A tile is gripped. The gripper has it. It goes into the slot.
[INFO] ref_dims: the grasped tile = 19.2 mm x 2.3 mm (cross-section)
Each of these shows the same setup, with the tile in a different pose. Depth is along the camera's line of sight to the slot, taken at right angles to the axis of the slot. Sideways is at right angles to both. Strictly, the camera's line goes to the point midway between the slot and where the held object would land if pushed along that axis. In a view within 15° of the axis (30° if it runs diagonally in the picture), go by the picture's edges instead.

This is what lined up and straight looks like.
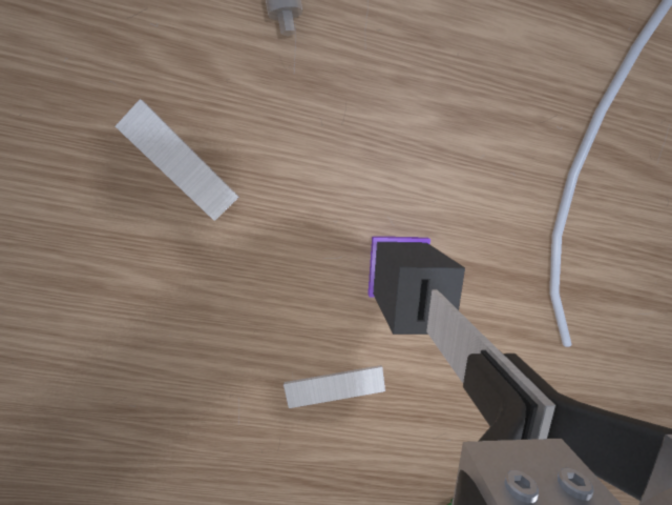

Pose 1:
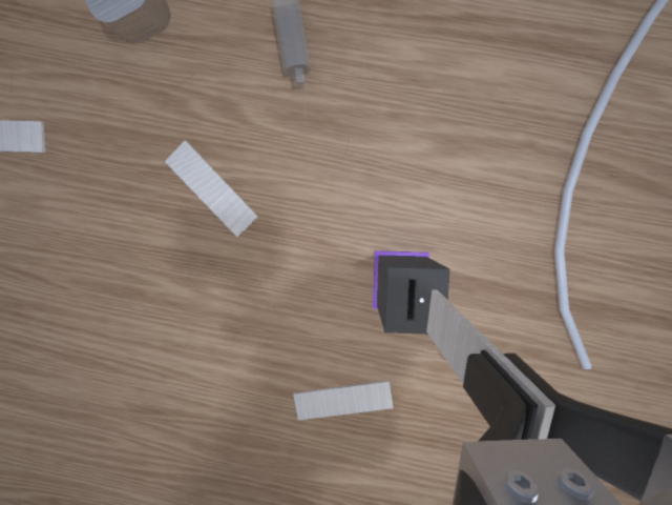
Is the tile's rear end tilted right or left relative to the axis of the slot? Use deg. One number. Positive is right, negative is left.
7.1
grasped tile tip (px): (431,311)
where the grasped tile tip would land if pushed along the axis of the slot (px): (420,298)
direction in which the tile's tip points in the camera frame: [-0.08, -0.26, 0.96]
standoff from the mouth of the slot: 22 mm

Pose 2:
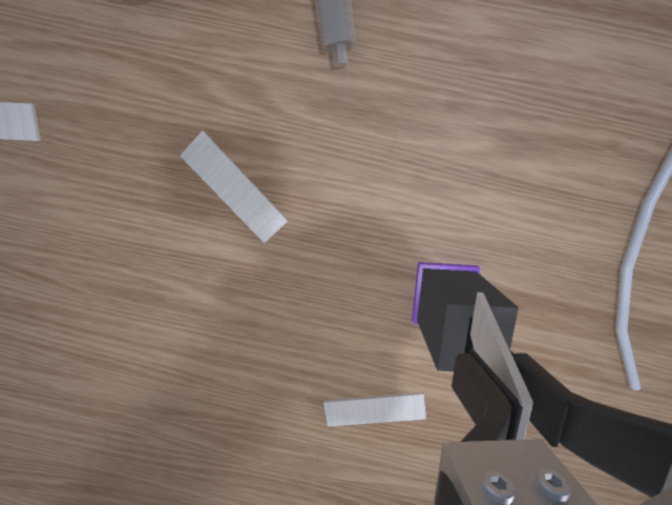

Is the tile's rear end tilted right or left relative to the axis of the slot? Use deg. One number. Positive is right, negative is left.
-9.3
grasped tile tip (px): (476,313)
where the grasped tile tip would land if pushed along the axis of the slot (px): (474,311)
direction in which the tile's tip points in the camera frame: [0.27, -0.24, 0.93]
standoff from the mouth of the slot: 2 mm

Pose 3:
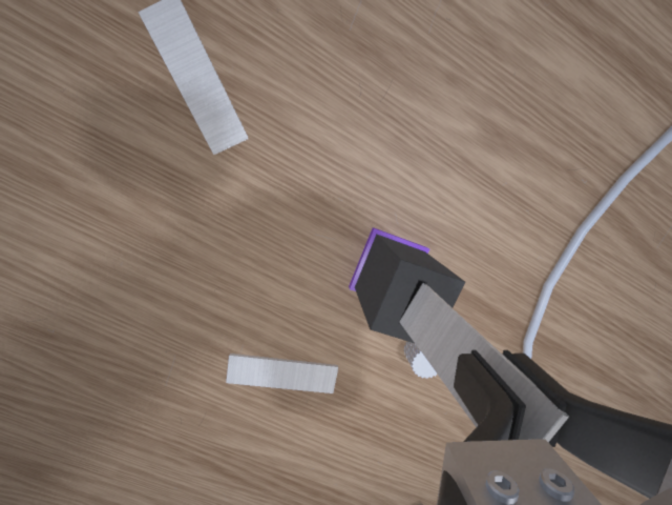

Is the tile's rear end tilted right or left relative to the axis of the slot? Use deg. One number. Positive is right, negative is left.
7.7
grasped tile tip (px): (413,303)
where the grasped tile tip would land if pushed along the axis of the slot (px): (412,303)
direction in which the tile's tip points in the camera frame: [-0.21, -0.34, 0.92]
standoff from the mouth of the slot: 0 mm

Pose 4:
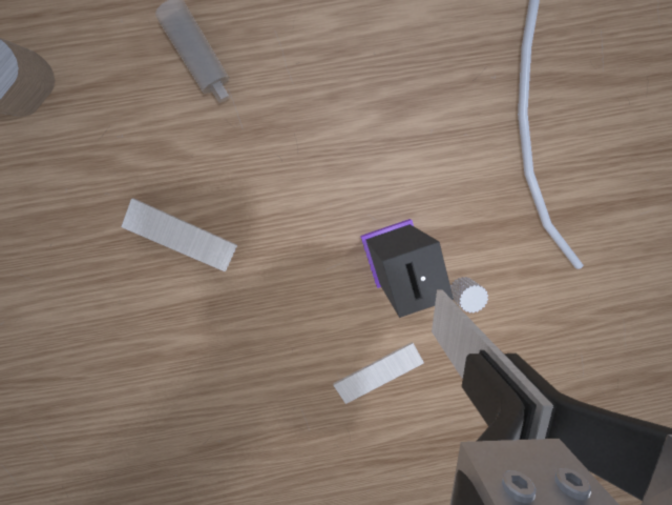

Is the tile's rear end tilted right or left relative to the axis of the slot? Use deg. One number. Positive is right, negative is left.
-2.3
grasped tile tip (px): (436,311)
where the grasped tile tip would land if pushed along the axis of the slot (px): (414,285)
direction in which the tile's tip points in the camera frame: [-0.04, -0.26, 0.96]
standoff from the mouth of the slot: 30 mm

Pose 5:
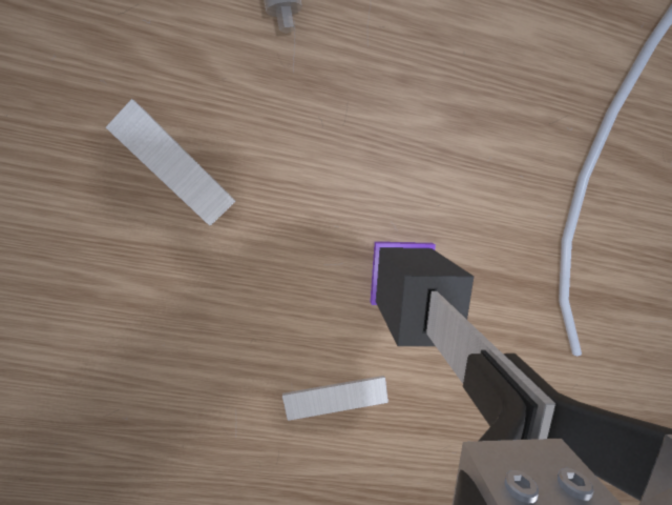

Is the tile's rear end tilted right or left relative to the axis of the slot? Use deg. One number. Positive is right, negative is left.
0.3
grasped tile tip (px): (431,312)
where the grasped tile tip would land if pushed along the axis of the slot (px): (429,310)
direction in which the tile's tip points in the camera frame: [-0.08, -0.25, 0.97]
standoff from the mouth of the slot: 2 mm

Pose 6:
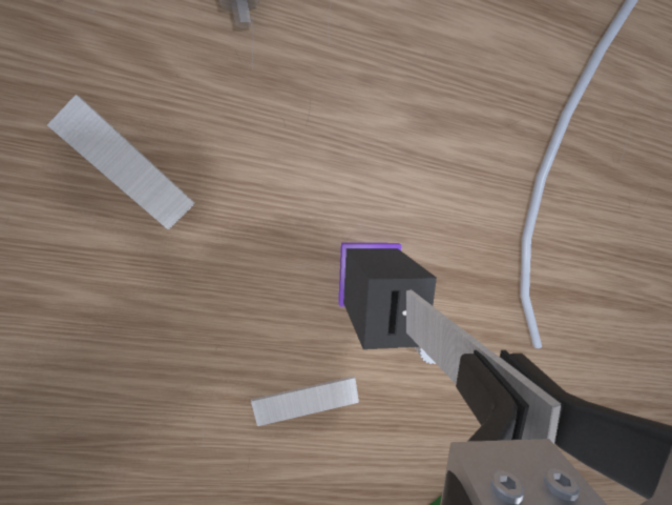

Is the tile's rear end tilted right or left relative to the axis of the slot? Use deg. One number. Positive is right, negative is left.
5.2
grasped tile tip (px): (408,311)
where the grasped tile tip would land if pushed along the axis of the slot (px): (404,306)
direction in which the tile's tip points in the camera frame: [-0.27, -0.26, 0.93]
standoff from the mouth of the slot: 4 mm

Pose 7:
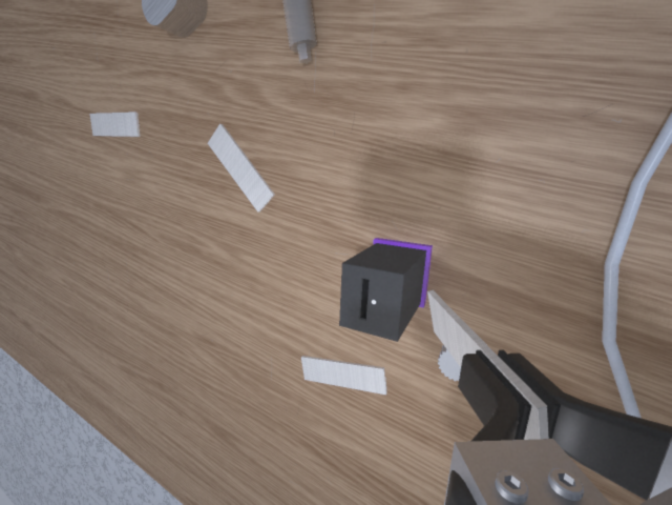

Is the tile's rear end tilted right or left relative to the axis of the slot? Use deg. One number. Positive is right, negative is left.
30.9
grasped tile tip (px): (433,311)
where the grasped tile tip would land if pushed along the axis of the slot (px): (434,309)
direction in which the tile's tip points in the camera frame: [-0.08, -0.26, 0.96]
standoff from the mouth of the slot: 2 mm
